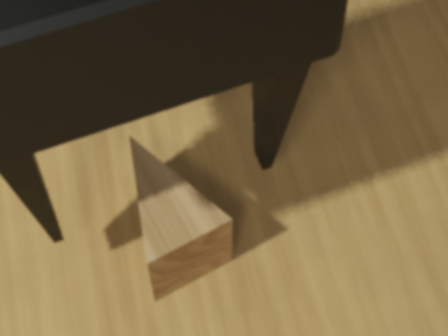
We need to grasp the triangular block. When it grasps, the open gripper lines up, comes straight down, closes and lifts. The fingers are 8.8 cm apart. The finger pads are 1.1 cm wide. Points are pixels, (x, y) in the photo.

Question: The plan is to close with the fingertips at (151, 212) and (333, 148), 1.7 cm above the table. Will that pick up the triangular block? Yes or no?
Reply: No
